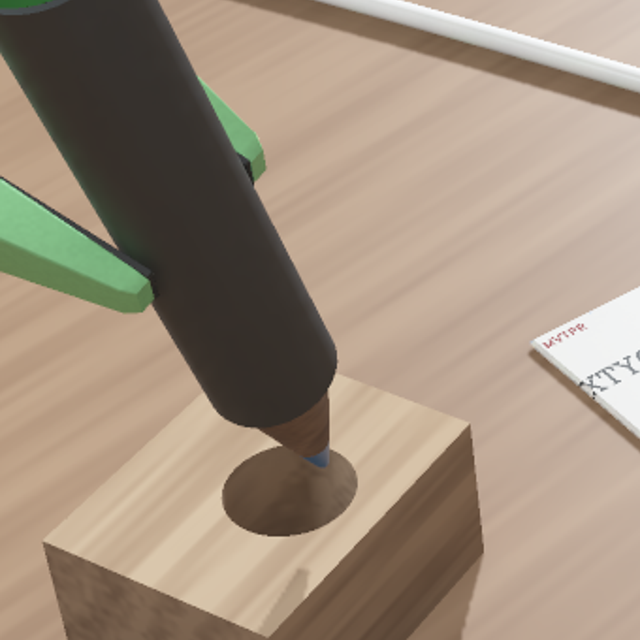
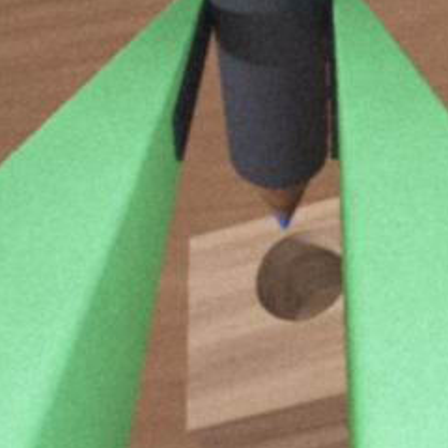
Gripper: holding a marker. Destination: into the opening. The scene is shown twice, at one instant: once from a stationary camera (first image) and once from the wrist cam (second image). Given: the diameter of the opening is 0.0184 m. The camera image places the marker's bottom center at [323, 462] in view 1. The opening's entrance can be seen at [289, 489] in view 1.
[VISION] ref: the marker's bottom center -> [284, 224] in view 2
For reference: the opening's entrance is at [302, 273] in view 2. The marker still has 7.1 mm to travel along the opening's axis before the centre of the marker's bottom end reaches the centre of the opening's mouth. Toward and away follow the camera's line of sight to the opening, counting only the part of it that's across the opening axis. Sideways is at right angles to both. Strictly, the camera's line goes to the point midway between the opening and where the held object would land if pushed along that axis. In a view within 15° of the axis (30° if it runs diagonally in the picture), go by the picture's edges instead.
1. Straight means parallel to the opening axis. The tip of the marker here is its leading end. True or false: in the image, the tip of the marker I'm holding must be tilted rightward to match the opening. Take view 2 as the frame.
True

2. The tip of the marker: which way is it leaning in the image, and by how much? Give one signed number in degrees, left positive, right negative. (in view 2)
16°

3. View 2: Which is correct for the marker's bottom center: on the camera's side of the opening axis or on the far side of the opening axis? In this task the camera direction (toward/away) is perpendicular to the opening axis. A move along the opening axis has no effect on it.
Far side

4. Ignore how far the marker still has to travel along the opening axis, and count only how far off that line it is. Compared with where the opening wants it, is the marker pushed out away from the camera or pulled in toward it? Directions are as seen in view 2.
Pushed out
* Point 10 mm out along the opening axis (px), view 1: [280, 434]
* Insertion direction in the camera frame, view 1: [0.01, 0.80, 0.60]
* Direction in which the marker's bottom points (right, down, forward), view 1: [0.16, 0.60, 0.78]
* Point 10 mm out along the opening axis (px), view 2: [283, 244]
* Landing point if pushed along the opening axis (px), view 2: [296, 245]
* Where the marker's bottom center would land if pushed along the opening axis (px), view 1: [329, 501]

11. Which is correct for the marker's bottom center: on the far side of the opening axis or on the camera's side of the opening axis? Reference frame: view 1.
Camera's side

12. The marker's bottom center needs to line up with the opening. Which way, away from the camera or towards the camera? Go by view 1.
Away
